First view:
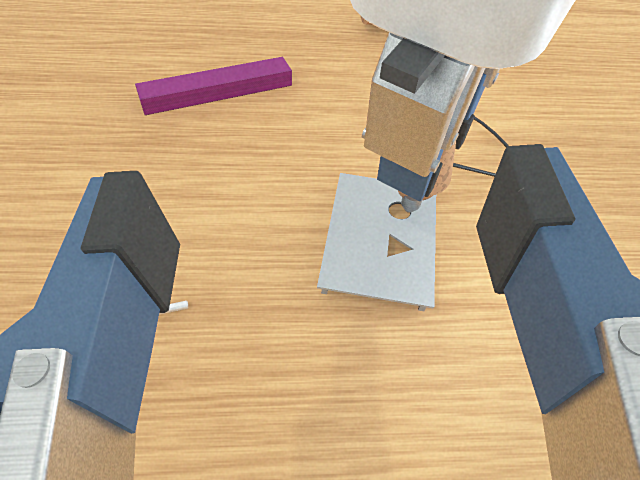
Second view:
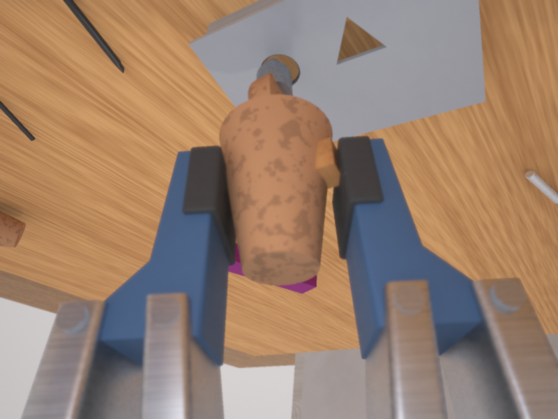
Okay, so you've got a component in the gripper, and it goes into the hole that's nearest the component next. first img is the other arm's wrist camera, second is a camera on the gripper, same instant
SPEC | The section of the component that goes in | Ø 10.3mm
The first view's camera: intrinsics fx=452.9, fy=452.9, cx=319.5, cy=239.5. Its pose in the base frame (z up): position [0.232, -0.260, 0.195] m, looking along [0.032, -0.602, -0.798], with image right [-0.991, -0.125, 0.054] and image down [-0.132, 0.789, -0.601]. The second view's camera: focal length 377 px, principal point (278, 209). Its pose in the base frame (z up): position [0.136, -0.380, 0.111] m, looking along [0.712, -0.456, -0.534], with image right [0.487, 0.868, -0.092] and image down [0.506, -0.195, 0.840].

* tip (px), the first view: (408, 209)
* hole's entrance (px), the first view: (399, 210)
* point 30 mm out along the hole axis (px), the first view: (411, 170)
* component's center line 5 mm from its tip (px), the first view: (410, 203)
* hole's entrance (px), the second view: (280, 72)
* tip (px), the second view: (273, 65)
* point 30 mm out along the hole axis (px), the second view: (270, 143)
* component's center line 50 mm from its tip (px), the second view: (278, 198)
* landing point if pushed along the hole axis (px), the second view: (274, 60)
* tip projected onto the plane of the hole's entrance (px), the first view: (408, 211)
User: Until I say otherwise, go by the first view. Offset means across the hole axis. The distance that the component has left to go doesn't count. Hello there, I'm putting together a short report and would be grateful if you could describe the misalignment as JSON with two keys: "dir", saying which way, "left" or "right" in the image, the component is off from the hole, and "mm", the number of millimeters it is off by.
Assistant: {"dir": "right", "mm": 4}
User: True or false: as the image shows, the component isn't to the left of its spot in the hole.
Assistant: True
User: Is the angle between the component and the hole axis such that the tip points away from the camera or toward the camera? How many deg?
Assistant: away, 7°
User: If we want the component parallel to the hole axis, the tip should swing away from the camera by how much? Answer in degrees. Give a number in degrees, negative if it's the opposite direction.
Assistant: -7
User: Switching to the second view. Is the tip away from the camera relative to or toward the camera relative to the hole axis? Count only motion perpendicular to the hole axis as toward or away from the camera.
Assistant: toward
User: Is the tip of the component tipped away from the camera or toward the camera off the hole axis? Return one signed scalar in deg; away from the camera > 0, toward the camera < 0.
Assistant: 3
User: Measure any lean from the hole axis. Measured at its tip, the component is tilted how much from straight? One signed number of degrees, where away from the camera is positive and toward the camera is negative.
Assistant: +3°
